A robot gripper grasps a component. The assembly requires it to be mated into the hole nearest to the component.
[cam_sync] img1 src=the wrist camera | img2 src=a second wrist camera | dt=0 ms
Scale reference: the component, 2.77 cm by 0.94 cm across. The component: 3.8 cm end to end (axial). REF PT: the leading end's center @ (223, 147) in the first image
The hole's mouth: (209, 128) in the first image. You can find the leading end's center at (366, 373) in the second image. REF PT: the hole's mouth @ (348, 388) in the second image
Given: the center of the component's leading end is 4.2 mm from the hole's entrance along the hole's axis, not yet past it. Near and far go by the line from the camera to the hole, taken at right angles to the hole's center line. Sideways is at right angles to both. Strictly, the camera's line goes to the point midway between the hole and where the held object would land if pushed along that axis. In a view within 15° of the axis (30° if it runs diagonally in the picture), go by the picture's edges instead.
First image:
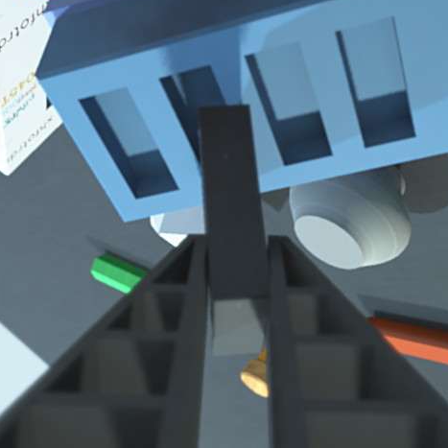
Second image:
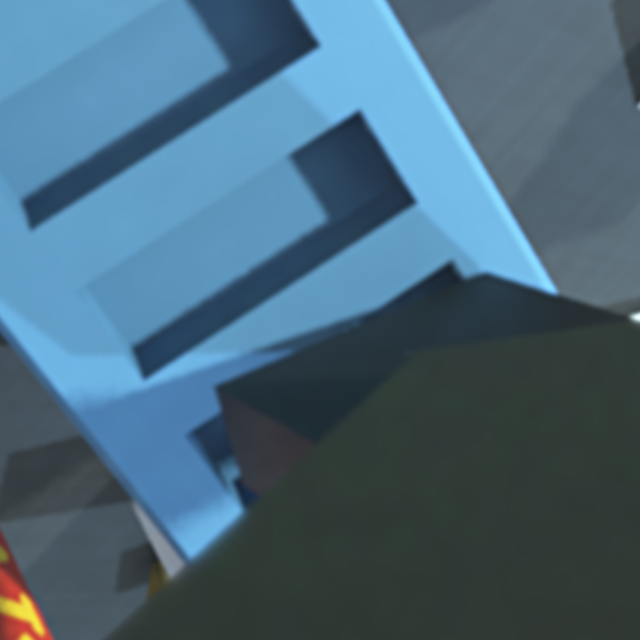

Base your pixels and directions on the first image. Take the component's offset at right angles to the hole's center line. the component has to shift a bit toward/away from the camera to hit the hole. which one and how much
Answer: toward, 1 mm
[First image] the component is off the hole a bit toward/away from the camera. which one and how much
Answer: away, 1 mm
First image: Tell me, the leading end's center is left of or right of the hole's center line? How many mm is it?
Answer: Right, 3 mm
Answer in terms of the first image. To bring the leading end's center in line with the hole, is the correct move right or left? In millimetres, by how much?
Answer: Left, 3 mm
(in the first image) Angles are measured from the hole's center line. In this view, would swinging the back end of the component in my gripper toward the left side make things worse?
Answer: No
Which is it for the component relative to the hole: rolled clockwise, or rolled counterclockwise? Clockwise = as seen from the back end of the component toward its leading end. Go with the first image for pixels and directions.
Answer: Clockwise
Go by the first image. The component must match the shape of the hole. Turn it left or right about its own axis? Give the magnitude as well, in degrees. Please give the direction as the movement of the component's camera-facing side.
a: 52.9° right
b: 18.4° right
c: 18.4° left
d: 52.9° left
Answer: c
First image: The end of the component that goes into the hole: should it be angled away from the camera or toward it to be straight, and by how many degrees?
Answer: Away from the camera, 15.0°
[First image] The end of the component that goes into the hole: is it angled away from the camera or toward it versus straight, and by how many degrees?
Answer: Toward the camera, 15.0°
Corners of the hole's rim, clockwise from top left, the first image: (158, 78), (210, 64), (254, 173), (208, 183)
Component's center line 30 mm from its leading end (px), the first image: (236, 286)
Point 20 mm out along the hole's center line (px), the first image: (204, 198)
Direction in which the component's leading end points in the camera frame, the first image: [-0.08, -0.86, 0.51]
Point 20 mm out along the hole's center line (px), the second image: (405, 488)
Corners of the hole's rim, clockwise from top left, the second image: (184, 435), (452, 258), (505, 344), (246, 517)
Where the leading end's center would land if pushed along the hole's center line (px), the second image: (355, 355)
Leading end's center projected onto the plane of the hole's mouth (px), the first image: (224, 133)
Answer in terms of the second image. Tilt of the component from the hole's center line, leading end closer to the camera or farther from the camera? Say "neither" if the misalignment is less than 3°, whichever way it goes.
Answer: neither
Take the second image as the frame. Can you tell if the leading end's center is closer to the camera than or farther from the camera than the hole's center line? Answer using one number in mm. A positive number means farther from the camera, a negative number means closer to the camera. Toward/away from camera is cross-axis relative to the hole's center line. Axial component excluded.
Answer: -3
